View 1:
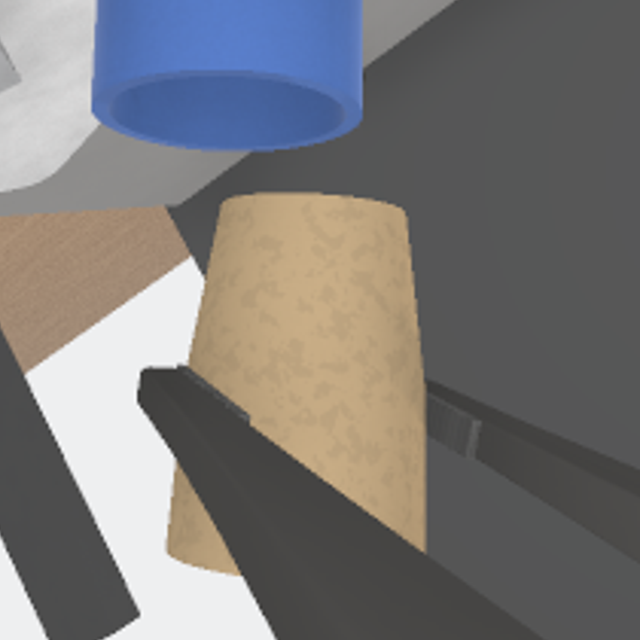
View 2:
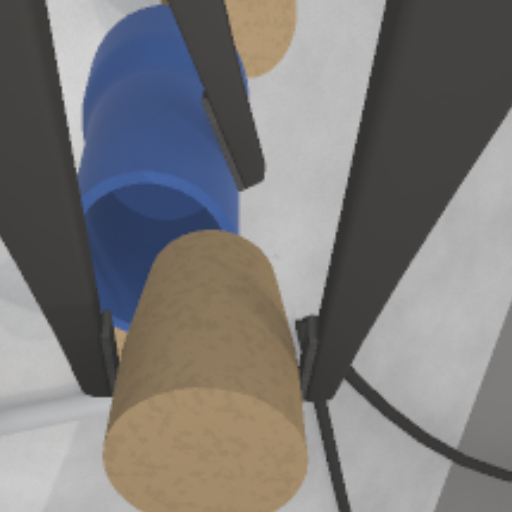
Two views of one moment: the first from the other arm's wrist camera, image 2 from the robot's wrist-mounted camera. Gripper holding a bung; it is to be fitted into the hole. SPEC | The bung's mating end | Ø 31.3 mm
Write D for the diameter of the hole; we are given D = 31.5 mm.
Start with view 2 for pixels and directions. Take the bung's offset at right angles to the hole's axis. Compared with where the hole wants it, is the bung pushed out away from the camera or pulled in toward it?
Pulled in
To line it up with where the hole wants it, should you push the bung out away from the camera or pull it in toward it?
Push out
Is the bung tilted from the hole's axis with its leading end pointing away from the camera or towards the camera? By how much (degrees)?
Towards, 4°
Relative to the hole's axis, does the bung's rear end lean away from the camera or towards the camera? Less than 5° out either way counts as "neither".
neither
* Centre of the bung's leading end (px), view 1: [313, 209]
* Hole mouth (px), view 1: [227, 115]
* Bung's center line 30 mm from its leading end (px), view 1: [301, 436]
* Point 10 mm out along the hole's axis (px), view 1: [225, 188]
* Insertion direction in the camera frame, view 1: [0.02, -0.98, 0.21]
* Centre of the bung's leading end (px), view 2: [212, 288]
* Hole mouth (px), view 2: [151, 261]
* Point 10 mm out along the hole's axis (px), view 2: [148, 289]
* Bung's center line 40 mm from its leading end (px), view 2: [206, 441]
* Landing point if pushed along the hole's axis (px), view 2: [213, 255]
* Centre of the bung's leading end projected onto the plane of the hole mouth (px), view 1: [313, 127]
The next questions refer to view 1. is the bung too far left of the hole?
no
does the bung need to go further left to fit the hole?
yes
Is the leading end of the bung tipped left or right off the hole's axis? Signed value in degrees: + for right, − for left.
2
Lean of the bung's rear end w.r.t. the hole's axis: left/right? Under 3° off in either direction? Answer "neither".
neither
